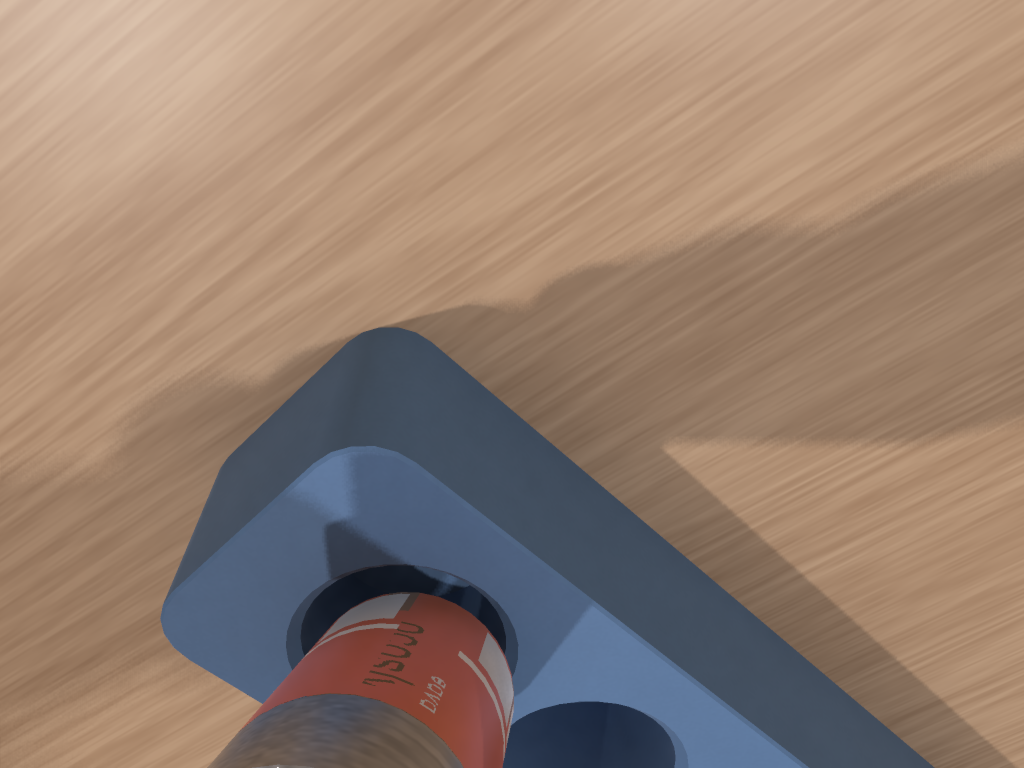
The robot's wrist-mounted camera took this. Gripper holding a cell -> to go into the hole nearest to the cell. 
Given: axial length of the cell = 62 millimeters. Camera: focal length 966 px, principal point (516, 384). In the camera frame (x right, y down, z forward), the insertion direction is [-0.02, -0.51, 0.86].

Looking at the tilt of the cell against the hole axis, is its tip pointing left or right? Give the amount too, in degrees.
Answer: Right, 9°

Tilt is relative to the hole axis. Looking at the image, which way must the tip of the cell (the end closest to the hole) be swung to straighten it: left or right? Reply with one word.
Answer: left

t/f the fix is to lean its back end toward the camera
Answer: false

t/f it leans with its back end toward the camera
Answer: true

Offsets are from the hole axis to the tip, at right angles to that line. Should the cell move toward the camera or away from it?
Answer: toward

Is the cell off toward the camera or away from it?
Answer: away

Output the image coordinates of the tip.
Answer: (410, 694)

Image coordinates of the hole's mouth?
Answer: (402, 652)

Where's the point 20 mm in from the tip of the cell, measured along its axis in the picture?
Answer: (382, 749)

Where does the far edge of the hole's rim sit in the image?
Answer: (395, 722)

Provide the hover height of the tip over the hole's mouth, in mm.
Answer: 7.6 mm

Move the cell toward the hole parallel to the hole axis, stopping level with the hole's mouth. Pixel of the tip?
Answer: (413, 658)
